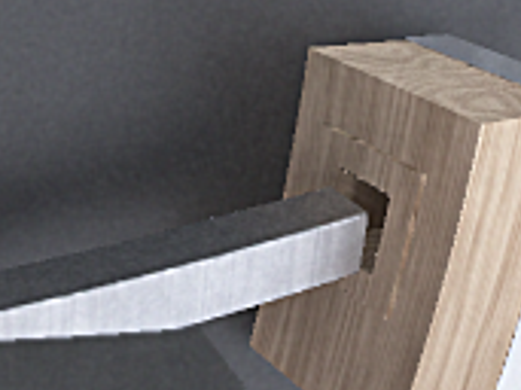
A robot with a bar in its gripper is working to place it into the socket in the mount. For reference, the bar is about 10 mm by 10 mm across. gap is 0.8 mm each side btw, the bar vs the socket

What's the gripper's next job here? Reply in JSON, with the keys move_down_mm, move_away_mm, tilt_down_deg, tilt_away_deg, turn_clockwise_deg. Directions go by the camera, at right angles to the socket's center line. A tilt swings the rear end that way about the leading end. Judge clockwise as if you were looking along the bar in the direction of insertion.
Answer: {"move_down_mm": -1.1, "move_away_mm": 0.7, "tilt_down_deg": -5, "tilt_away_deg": -8, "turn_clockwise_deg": -2}
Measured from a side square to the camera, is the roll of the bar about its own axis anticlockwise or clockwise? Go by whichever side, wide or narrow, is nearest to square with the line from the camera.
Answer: clockwise
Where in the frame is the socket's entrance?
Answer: [354, 219]
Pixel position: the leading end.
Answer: [343, 229]
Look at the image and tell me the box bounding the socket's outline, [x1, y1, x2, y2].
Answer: [322, 168, 388, 271]
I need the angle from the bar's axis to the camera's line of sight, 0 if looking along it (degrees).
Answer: 55
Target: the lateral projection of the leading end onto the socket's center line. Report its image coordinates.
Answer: [339, 222]
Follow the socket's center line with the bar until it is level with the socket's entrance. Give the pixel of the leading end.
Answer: [358, 226]
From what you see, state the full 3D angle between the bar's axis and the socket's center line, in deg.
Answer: 9
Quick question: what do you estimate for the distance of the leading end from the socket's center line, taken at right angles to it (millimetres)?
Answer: 1.3
